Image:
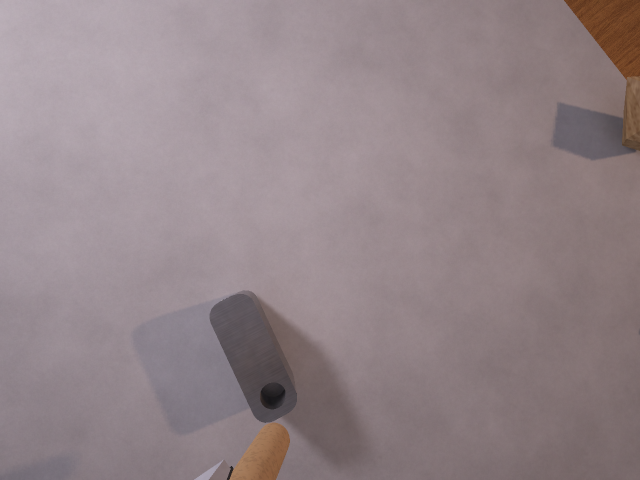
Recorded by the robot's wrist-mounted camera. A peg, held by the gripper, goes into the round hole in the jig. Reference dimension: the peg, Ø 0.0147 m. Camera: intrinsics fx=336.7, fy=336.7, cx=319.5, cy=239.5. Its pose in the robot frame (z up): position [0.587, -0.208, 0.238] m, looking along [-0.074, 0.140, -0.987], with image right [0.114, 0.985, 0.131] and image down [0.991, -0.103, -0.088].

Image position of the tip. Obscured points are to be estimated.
(274, 439)

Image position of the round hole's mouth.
(272, 395)

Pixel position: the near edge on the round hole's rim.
(273, 382)

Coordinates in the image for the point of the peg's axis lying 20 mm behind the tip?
(263, 459)

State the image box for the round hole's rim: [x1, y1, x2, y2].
[259, 382, 286, 409]

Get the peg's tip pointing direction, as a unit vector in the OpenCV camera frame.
[0.07, 0.20, 0.98]

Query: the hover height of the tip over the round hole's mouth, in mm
43

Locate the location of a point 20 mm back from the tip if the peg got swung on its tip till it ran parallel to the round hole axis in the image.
(273, 465)

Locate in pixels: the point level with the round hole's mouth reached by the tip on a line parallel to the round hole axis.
(274, 402)

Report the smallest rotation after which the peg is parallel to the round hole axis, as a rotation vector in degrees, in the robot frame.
[-10, 8, 0]

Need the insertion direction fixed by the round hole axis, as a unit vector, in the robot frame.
[0.00, 0.00, -1.00]

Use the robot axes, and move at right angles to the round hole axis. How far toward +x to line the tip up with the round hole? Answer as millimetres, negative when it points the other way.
-4

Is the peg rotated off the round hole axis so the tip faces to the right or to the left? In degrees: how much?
11° right

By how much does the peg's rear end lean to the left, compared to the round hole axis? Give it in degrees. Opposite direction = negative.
+11

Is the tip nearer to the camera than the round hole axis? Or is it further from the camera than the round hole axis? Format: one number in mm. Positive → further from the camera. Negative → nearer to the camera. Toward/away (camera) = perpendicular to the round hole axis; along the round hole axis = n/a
+4

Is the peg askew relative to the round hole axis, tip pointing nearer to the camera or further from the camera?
Further
